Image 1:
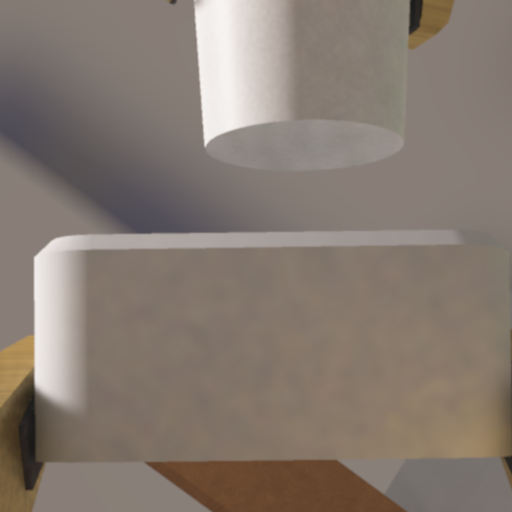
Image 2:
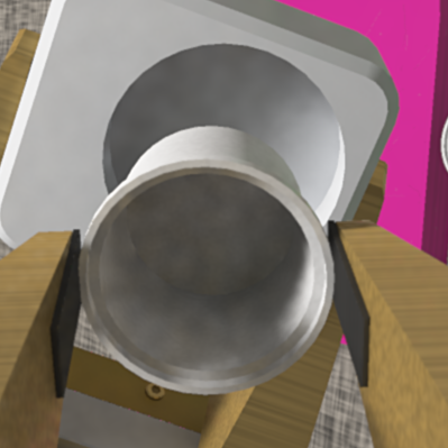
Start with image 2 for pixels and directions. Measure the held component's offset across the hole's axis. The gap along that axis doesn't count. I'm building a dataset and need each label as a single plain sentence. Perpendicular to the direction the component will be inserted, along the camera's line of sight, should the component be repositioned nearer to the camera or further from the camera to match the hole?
It should be repositioned nearer to the camera.
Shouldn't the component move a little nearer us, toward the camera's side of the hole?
Yes
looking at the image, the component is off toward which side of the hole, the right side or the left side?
the left side
